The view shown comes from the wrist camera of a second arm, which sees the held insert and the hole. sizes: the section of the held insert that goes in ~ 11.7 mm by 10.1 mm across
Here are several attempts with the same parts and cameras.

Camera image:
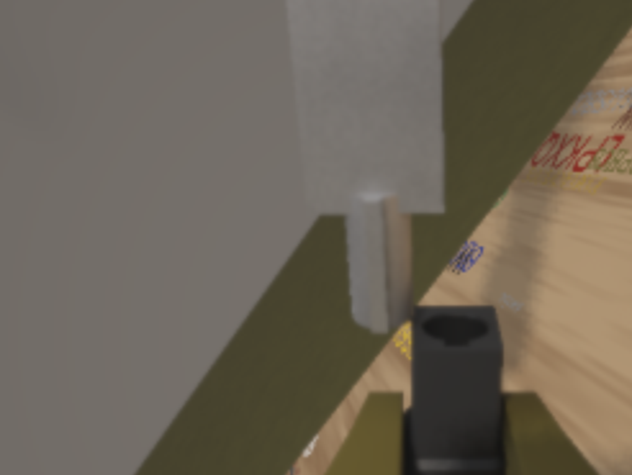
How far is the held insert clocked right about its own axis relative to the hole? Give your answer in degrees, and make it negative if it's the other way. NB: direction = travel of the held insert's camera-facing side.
-3.0
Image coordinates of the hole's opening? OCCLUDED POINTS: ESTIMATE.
[455, 326]
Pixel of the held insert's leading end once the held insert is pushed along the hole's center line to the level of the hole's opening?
[383, 329]
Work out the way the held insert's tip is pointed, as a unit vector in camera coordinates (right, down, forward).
[0.03, 0.88, 0.47]

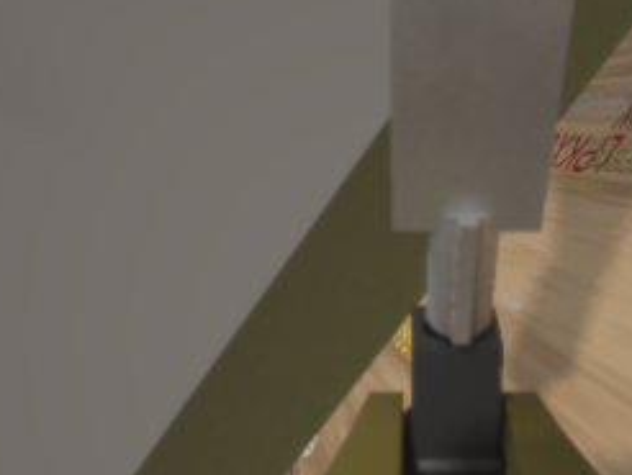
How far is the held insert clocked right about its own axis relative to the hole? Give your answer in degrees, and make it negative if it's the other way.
-0.2
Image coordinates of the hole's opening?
[455, 326]
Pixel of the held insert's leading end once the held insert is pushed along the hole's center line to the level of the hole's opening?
[458, 346]
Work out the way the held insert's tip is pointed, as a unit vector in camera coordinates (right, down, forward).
[-0.01, 0.73, 0.68]

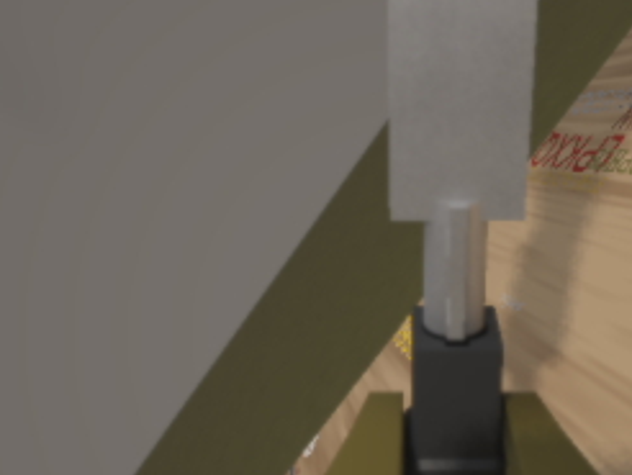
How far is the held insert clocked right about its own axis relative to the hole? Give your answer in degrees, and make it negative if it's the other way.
0.0
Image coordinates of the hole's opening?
[455, 326]
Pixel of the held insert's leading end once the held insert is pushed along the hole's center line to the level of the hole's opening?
[453, 326]
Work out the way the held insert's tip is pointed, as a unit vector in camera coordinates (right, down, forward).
[0.00, 0.90, 0.43]

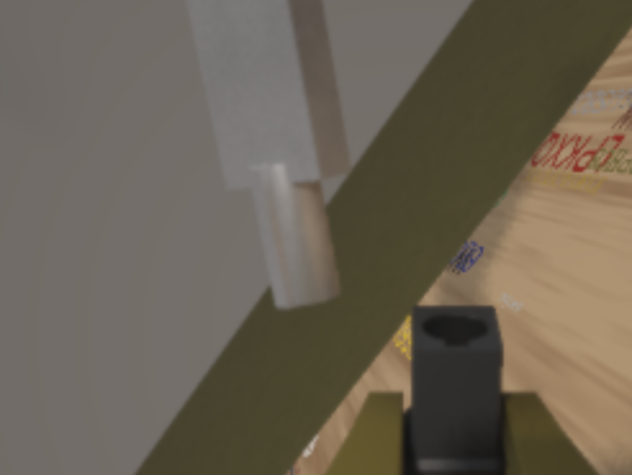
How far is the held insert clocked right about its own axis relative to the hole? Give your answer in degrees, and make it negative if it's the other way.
-35.0
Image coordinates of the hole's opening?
[455, 326]
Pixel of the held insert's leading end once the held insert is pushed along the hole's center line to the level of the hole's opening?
[312, 329]
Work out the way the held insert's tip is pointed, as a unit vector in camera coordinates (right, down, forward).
[0.16, 0.95, 0.26]

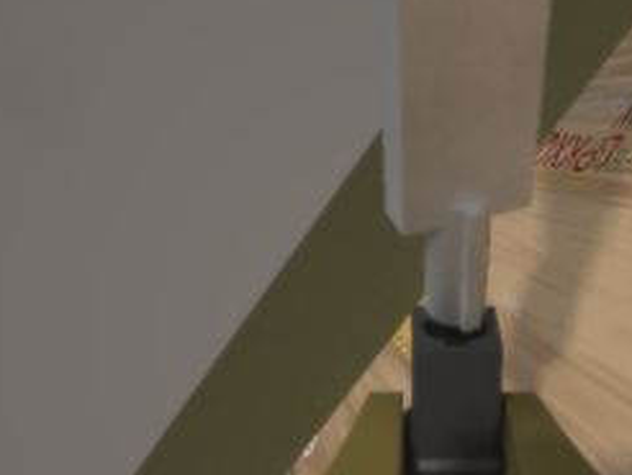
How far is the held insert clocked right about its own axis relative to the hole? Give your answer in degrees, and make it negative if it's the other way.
21.4
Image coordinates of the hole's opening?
[455, 326]
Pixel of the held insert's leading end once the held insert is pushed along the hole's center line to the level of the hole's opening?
[455, 326]
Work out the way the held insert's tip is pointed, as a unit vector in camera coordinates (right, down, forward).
[0.01, 0.75, 0.66]

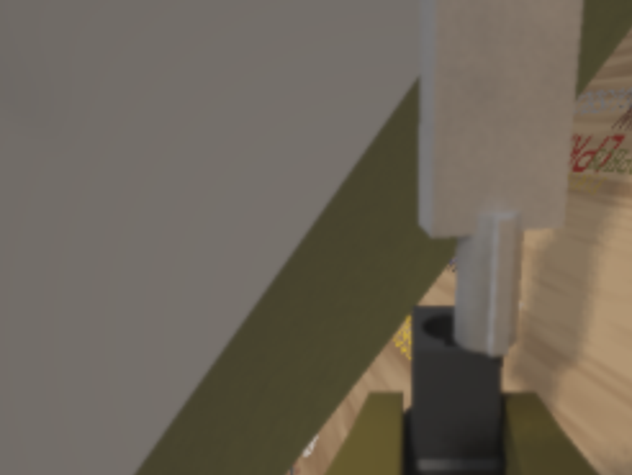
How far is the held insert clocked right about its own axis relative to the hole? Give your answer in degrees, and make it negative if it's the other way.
15.2
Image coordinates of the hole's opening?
[455, 326]
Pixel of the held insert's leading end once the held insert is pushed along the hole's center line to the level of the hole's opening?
[485, 341]
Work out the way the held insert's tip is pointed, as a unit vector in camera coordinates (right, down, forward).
[-0.01, 0.90, 0.43]

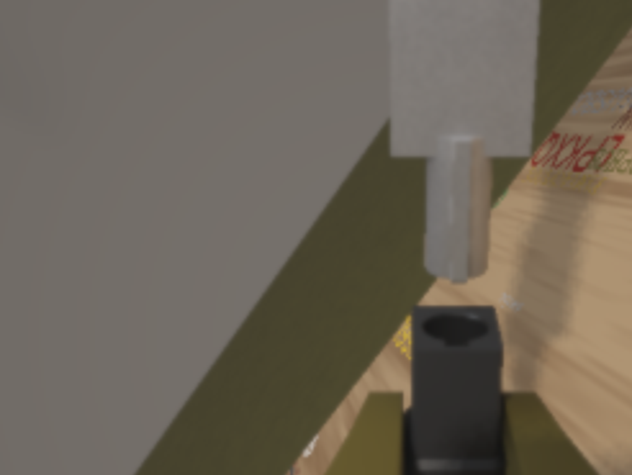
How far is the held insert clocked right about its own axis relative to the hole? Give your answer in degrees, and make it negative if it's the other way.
0.0
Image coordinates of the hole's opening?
[455, 326]
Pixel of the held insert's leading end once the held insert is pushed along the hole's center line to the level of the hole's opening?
[455, 326]
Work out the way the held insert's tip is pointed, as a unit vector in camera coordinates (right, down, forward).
[0.00, 0.90, 0.43]

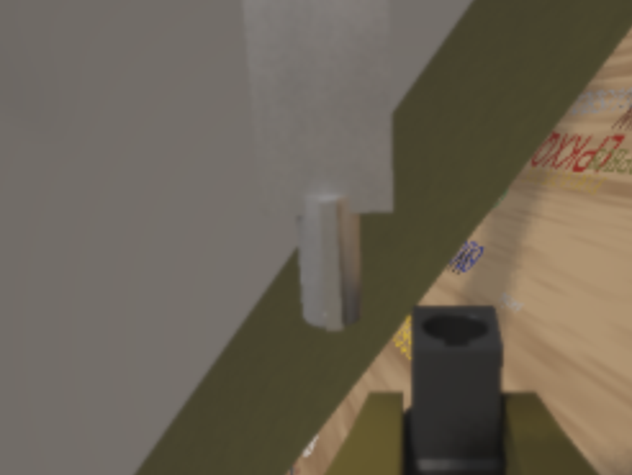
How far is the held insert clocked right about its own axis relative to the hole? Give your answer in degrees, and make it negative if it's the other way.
6.9
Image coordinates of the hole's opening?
[455, 326]
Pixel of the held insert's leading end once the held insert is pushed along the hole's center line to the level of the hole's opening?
[333, 317]
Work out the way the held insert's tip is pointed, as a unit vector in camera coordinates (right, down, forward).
[0.01, 0.91, 0.42]
